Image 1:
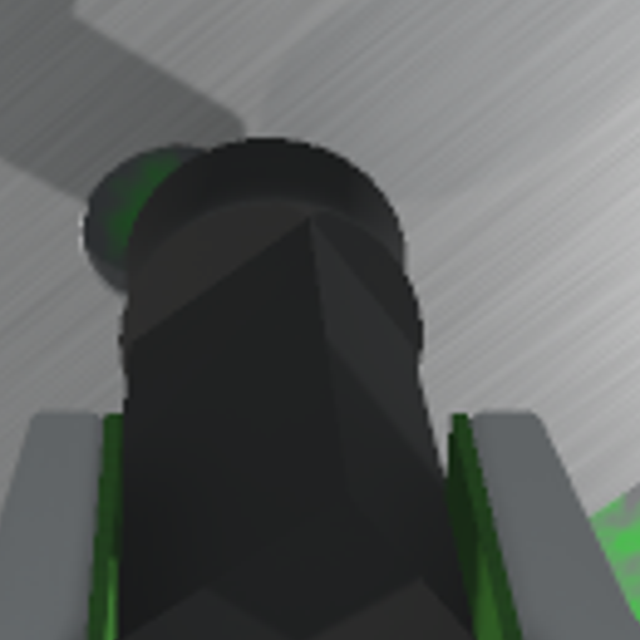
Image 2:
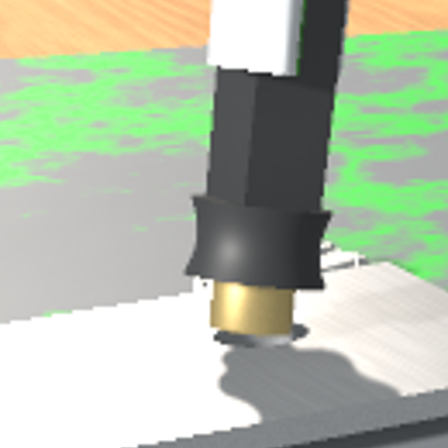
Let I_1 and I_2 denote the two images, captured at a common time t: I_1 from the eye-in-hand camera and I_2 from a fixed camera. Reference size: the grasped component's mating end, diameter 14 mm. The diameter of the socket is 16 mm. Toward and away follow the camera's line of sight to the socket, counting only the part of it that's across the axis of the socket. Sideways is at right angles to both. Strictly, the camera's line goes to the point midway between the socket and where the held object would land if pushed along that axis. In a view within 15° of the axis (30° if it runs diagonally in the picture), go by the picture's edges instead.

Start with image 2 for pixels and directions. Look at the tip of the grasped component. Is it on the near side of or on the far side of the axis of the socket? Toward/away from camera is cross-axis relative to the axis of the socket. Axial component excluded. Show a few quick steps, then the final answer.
Image 2: leading end at (249, 331), socket at (261, 334)
Image 1: leading end at (262, 229), socket at (170, 226)
Let g be the gap along the axis, d the offset away from image 2's camera, and s the offset to the right in image 2
s ≈ -1.9 mm
In image 2 it looks 0.7 mm out along the axis: 0.96 g + 0.27 d = 0.7
In image 1 it looks 7.6 mm across the axis (right is positive): -1.0 d + 0.04 s = 7.6
Solving: g = 2.9 mm, d = -7.7 mm
Final answer: near side
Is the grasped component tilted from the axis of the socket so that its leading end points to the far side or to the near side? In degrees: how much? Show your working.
If it were straight, the grasped component would be seen about 75° from end-on
It's seen about 85° from end-on
Its tail end leans 85 - 75 = 10° to the far side, so its leading end points to the near side
Final answer: near side, 10°
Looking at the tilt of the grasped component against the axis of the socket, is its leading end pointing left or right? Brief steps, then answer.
Leading end at (249, 331)
30 mm back along its center line: (267, 161)
If it were straight, that would be at (233, 164)
The difference has a component of 33.9 px right
At about 5.98 px/mm, that's 33.9 / 5.98 = 5.7 mm
Its tail end leans asin(5.7 / 30) = 11° that way, so its leading end points left
Final answer: left
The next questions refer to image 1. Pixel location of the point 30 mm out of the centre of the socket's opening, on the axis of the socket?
(250, 422)
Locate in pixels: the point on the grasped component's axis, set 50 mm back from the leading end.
(284, 531)
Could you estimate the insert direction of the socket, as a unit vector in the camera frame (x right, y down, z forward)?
[-0.22, -0.62, 0.76]
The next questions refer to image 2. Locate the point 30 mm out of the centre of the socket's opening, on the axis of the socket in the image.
(245, 169)
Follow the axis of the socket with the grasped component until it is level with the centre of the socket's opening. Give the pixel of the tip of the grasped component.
(251, 346)
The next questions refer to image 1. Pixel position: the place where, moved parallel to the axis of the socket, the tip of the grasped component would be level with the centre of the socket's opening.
(255, 213)
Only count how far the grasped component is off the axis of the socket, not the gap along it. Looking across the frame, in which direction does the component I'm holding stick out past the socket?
To the right.
